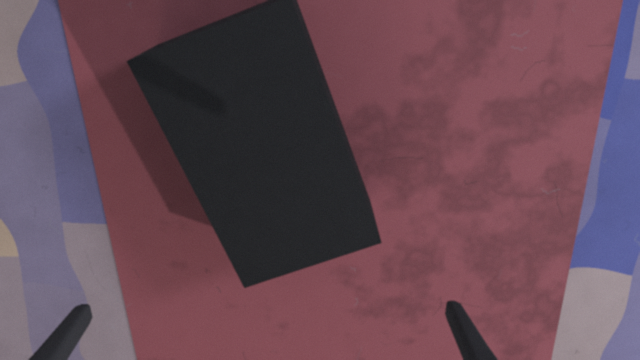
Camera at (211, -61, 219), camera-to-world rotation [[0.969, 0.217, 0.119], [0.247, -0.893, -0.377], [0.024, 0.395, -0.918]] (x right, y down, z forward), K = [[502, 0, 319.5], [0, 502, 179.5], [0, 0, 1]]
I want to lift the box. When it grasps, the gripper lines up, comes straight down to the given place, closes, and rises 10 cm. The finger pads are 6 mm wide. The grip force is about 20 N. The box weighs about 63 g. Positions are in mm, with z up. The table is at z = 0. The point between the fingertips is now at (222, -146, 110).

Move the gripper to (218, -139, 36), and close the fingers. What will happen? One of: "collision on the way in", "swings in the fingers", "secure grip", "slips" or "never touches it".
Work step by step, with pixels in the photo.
Open fingertips: (155, 176) and (394, 175)
Their height above the table: 36 mm
Way in: clear.
The fingers overlap it by 4 mm from their tips.
Width at the pads: 66 mm
Once gripped, the pads press on it about 20° from head-on.
Weight: about 63 g
Center of mass: (268, 142), 10 mm horizontally from the middle of where it's gripped
The pads can hold that.
Answer: secure grip
